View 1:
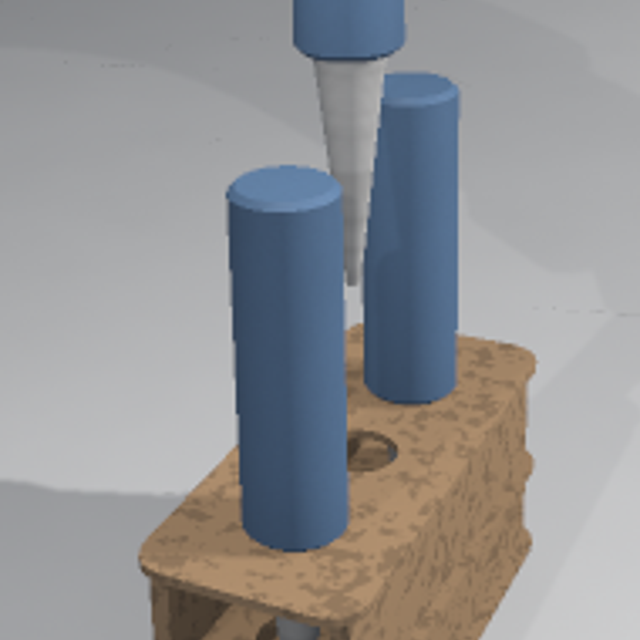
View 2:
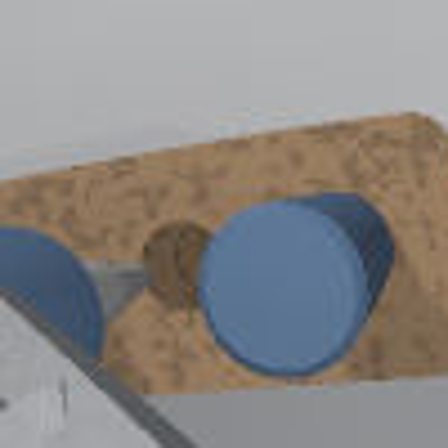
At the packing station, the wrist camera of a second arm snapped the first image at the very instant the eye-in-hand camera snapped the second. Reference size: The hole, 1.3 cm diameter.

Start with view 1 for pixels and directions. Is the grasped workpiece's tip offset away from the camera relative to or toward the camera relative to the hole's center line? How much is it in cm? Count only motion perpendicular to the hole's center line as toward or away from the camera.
Toward, 0.4 cm
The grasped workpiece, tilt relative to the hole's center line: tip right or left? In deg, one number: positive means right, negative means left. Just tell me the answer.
0
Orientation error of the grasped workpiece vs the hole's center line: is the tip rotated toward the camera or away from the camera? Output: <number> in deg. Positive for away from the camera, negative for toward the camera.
0
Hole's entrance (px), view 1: (357, 450)
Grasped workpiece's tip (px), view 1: (353, 283)
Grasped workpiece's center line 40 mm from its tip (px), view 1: (348, 23)
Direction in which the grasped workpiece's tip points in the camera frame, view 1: [0.05, 0.94, 0.35]
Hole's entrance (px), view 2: (183, 267)
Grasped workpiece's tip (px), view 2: (145, 275)
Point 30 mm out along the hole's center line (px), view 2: (120, 290)
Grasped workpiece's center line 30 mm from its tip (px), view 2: (48, 310)
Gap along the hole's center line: 3.1 cm
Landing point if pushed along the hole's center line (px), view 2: (206, 253)
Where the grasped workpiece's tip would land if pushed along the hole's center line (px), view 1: (356, 464)
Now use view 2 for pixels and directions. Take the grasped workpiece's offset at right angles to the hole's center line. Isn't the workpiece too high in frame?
Yes
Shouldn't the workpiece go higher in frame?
No
